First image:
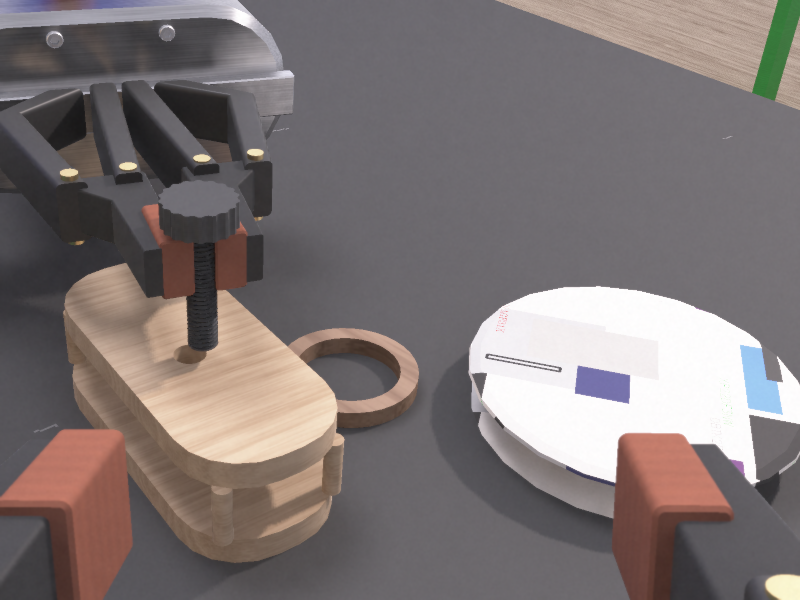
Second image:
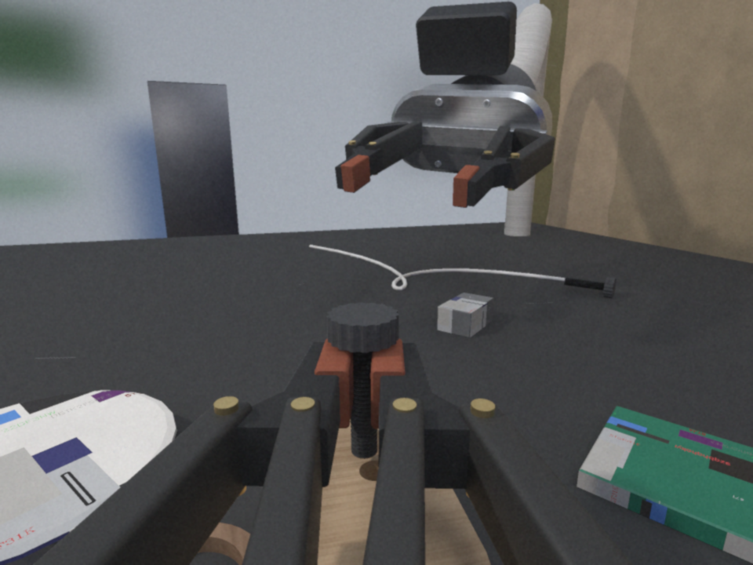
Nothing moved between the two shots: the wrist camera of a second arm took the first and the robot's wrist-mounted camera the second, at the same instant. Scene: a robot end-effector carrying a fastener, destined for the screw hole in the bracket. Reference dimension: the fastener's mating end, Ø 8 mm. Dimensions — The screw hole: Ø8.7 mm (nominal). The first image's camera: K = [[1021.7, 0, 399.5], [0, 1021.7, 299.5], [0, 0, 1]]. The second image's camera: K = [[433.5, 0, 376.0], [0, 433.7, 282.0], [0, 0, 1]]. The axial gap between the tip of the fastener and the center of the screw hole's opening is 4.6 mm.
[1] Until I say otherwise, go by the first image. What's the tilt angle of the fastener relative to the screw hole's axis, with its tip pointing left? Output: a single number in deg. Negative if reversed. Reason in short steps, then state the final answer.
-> Tip at (203, 343)
30 mm back along its center line: (200, 242)
If it were straight, that would be at (200, 242)
The difference has a component of 0.0 px left
At about 4.18 px/mm, that's 0.0 / 4.18 = 0.0 mm
Its back end leans asin(0.0 / 30) = 0° that way
So: 0
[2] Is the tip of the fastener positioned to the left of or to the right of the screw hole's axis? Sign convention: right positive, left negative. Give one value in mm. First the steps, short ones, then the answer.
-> Tip at (203, 343), screw hole at (189, 354)
Gap along the axis ≈ 4.6 mm
Pushed straight in, it lands at (203, 357)
Its miss has a component of 13.4 px right
Scale that way ≈ 3.89 px/mm
Offset = 13.4 / 3.89 = 3.4 mm
So: 3.4
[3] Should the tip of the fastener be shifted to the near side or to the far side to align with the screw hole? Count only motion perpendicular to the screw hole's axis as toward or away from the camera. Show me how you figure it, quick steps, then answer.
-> The first image: tip at (203, 343), screw hole at (189, 354)
The second image: tip at (364, 450), screw hole at (374, 470)
Let g be the gap along the axis, d the offset away from the first image's camera, and s the offset to the right in the first image
s ≈ 3.4 mm
In the first image it looks 2.6 mm out along the axis: 0.81 g + 0.59 d = 2.6
In the second image it looks 5.3 mm out along the axis: 0.78 g - 0.6 d + 0.17 s = 5.3
Solving: g = 4.6 mm, d = -1.9 mm
So: Far side
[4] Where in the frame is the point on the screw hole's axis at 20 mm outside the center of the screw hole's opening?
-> (187, 289)
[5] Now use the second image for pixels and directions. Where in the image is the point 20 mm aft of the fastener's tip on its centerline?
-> (363, 388)
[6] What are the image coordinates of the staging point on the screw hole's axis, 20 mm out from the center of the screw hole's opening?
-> (373, 408)
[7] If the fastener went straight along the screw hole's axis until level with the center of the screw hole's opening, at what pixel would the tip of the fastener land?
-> (364, 464)
